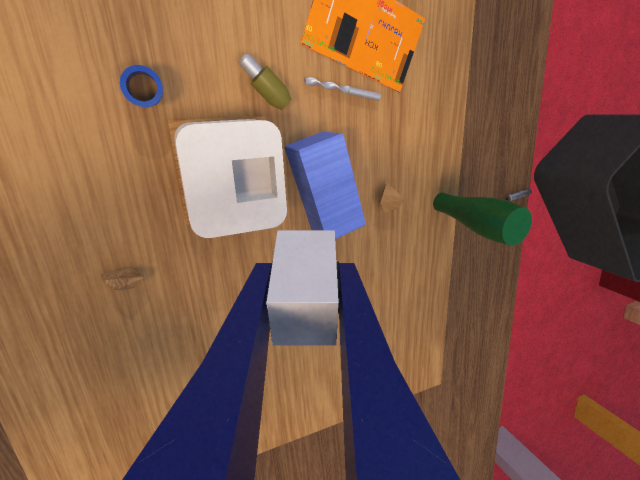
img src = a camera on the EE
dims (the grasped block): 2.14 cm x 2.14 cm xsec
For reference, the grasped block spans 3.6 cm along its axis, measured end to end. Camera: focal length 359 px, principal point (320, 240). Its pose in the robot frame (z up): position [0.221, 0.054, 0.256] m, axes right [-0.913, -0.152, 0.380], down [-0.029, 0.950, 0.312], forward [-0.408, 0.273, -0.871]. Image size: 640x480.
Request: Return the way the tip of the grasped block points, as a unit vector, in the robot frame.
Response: [-0.30, -0.38, -0.87]
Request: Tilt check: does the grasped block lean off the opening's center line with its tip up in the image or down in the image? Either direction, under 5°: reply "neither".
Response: Up
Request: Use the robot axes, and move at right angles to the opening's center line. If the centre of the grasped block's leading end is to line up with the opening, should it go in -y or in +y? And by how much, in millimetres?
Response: 14 mm -y
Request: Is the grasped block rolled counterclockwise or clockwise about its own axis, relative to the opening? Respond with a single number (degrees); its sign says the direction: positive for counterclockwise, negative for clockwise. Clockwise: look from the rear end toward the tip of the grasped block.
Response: +1.2
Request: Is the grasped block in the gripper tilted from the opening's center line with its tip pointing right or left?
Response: Right
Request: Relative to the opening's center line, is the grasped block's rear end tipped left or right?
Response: Left
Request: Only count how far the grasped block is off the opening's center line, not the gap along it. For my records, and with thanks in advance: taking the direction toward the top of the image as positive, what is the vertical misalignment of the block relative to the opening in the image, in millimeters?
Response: -14 mm
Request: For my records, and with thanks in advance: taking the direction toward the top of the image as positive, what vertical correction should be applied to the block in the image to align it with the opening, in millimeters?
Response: +14 mm
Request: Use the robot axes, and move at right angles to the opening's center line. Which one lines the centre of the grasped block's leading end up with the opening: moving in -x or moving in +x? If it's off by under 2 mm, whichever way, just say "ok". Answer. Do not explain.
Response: ok
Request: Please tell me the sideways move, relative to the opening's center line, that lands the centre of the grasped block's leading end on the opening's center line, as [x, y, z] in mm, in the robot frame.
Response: [1.6, -13.6, 0.0]
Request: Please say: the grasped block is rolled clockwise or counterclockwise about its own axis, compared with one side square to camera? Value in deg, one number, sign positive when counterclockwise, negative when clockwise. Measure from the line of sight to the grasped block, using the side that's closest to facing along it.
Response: +3.3
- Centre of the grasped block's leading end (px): (306, 251)
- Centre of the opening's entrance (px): (255, 179)
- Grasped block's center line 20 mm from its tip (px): (305, 289)
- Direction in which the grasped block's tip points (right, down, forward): [0.00, -0.63, 0.78]
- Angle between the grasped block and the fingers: 0.0°
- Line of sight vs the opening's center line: 15.6°
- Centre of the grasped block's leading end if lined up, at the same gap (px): (308, 218)
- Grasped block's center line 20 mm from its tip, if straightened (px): (326, 271)
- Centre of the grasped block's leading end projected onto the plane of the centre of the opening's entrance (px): (255, 202)
